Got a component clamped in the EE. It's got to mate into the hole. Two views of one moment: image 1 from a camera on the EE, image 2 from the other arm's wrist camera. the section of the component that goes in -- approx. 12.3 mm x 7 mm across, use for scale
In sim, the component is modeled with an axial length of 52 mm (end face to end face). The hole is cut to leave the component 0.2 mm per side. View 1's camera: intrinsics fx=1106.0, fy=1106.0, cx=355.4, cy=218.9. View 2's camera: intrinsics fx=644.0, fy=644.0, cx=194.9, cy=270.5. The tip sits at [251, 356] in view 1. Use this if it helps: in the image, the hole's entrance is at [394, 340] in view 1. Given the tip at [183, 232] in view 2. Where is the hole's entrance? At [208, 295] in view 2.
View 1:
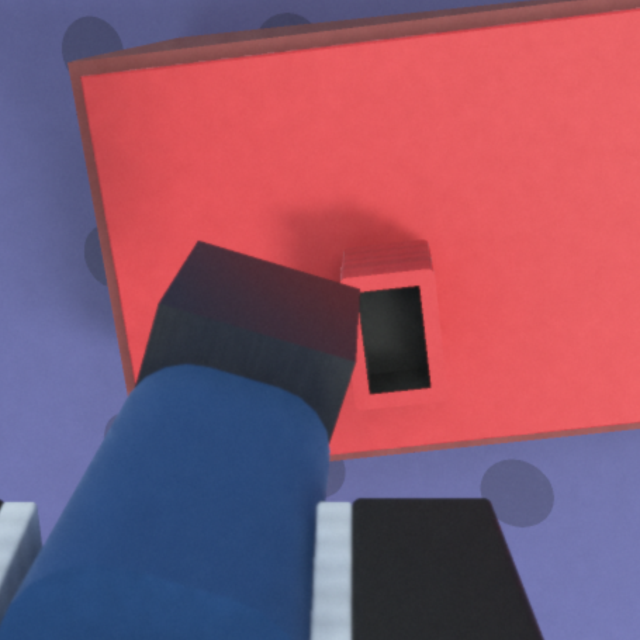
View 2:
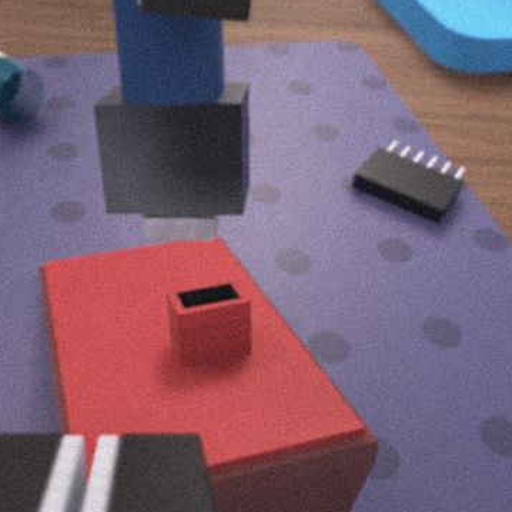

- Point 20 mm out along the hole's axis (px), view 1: [397, 409]
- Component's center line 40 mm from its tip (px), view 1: [179, 588]
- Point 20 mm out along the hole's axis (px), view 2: [204, 209]
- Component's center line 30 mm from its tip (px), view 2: [172, 59]
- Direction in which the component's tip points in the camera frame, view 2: [0.05, 0.89, 0.46]
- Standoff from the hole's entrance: 0.0216 m
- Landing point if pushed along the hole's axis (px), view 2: [189, 333]
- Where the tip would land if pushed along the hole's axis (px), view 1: [272, 290]

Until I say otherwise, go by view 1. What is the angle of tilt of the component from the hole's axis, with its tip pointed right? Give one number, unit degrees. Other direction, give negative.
0

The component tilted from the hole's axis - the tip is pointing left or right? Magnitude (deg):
0°

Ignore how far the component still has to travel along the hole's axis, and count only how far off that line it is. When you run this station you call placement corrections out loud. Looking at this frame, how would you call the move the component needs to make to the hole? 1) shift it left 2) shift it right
2

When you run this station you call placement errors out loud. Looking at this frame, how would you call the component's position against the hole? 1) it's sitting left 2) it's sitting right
1

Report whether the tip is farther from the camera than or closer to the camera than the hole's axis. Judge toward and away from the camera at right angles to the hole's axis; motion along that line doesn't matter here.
Closer

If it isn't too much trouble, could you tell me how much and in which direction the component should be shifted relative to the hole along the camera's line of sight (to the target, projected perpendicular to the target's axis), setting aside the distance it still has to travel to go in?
4.3 mm away from the camera

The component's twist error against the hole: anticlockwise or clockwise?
The twist error is clockwise.

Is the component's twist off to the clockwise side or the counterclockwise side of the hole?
clockwise

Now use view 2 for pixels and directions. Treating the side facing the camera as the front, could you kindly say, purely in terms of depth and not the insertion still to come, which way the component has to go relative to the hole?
Toward the back

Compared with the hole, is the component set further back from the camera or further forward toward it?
Further forward
